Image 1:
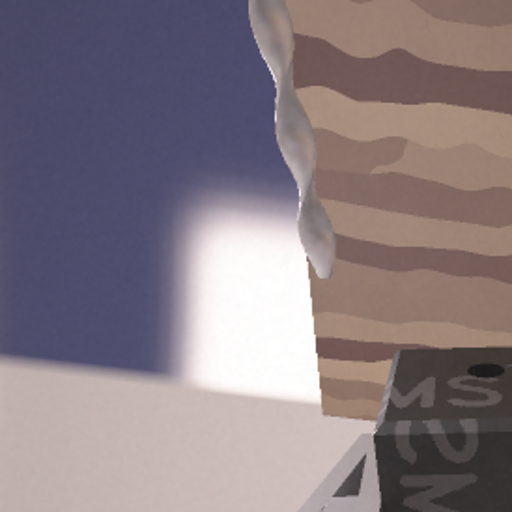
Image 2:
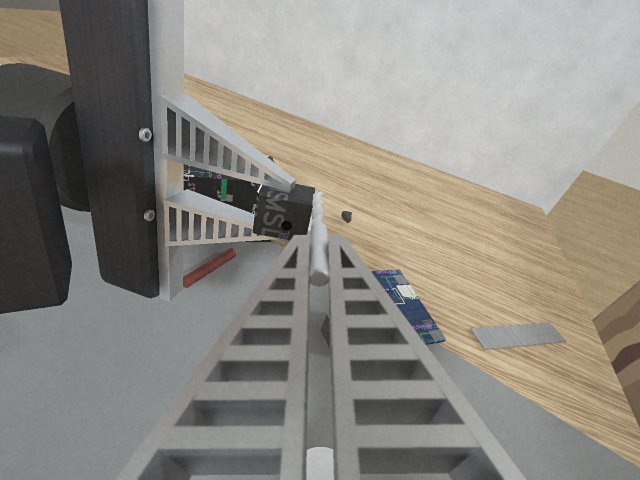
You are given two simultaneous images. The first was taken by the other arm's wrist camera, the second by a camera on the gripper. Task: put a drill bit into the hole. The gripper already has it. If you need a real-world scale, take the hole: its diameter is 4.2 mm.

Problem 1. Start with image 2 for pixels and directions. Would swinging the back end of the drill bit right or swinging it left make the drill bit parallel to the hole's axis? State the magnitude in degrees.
1° left
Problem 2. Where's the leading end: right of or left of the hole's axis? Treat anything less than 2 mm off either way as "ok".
right
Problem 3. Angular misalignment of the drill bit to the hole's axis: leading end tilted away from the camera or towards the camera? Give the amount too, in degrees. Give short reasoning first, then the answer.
If it were straight, the drill bit would be seen about 21° from end-on
It's seen about 17° from end-on
Its back end leans 21 - 17 = 4° towards the camera, so its leading end points away from the camera
Answer: 4° away
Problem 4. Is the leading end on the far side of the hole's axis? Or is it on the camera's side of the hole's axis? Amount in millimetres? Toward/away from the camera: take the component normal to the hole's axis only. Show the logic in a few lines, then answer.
Image 2: leading end at (318, 194), hole at (286, 225)
Image 1: leading end at (325, 275), hole at (486, 370)
Let g be the gap along the axis, d the offset away from image 2's camera, and s the offset to the right in image 2
s ≈ 9.4 mm
In image 2 it looks -12.7 mm out along the axis: 0.46 g + 0.89 d - 0.07 s = -12.7
In image 1 it looks 11.3 mm out along the axis: 0.92 g + 0.02 d + 0.38 s = 11.3
Solving: g = 8.8 mm, d = -18.1 mm
Answer: 18.1 mm to the camera's side
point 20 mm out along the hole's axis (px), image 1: (484, 174)
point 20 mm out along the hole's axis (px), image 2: (279, 252)
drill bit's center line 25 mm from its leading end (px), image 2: (318, 222)
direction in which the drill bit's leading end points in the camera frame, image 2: [-0.01, -0.42, 0.91]
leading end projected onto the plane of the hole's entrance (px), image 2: (319, 185)
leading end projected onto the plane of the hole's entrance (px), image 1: (335, 347)
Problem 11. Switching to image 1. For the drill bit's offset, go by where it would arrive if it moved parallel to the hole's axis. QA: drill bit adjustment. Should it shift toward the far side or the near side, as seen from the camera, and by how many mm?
Near side, 10.8 mm
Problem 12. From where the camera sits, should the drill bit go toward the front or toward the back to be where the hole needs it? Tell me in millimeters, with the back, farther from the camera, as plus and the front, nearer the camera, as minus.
-10.8 mm
